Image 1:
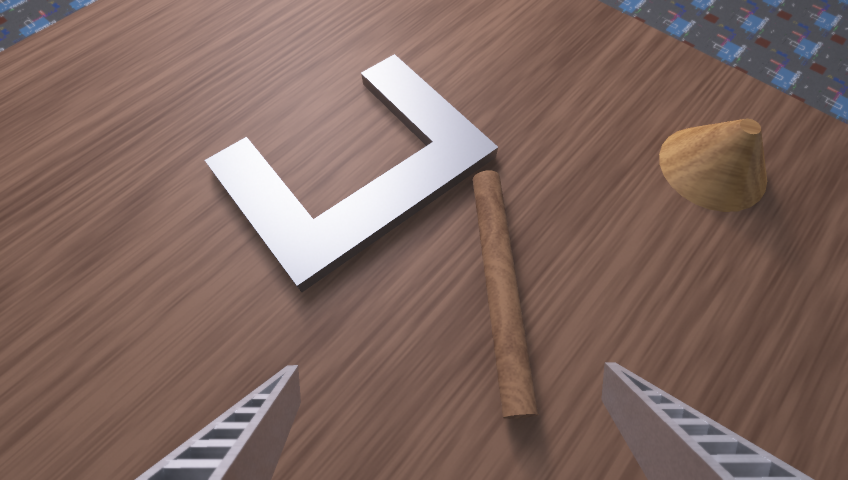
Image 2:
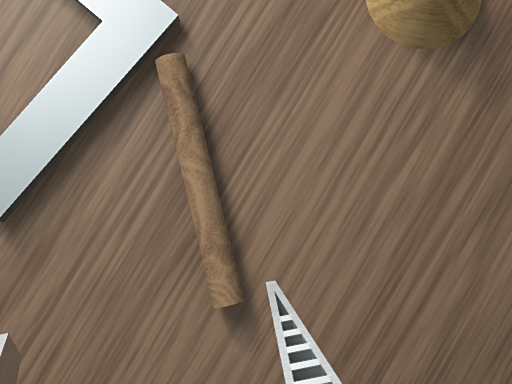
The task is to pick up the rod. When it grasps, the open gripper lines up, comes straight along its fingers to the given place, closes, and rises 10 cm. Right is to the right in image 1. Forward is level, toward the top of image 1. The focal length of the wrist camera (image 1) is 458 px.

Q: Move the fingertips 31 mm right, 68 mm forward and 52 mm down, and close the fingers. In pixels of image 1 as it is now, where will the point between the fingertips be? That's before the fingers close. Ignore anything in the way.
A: (502, 268)

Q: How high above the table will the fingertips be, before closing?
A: 9 mm

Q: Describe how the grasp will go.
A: It's held firmly, and lifts cleanly.

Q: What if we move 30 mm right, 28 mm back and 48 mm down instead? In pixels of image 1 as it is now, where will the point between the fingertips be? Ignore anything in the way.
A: (517, 472)

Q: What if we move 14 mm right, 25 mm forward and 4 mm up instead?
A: (486, 312)

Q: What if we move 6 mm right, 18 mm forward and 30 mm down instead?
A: (459, 351)

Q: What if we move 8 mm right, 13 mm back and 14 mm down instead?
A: (472, 425)
